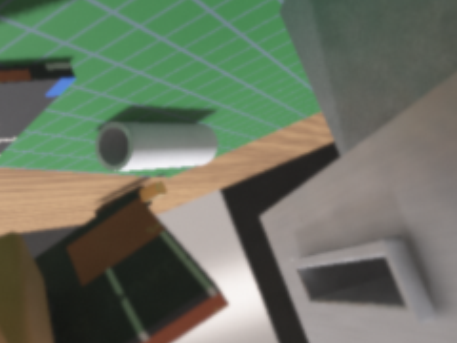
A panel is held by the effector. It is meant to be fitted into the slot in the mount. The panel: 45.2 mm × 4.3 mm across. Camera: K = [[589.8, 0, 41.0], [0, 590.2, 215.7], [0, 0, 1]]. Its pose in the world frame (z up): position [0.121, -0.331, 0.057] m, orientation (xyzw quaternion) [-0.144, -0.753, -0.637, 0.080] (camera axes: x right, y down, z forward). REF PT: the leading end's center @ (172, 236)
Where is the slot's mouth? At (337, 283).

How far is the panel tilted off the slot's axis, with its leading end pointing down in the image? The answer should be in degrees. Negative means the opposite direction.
-16
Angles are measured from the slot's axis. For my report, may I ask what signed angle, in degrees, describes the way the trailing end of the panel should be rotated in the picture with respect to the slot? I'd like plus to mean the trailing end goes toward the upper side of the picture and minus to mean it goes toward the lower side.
+16°
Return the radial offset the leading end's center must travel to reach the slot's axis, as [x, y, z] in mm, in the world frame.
[0.5, -5.5, 15.8]
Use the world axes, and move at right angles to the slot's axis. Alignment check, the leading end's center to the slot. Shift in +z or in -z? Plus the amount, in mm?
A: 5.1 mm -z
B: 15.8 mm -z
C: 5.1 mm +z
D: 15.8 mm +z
D
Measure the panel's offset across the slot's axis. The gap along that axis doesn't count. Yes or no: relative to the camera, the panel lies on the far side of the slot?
Yes
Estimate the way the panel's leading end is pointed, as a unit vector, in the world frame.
[-0.96, -0.09, -0.27]
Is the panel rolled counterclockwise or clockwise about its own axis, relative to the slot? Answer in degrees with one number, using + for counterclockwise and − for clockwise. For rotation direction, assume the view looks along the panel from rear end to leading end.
-32
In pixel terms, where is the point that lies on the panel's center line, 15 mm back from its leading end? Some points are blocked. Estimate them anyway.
(102, 283)
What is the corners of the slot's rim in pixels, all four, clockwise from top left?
(296, 268), (384, 256), (406, 308), (309, 300)
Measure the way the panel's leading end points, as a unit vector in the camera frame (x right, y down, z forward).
[0.81, -0.57, -0.10]
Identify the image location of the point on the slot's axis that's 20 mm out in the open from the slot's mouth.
(213, 322)
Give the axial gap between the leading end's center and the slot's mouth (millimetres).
21.3
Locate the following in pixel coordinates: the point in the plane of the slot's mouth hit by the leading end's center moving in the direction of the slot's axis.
(292, 195)
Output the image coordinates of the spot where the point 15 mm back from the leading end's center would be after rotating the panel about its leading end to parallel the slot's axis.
(92, 263)
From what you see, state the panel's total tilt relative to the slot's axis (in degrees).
16
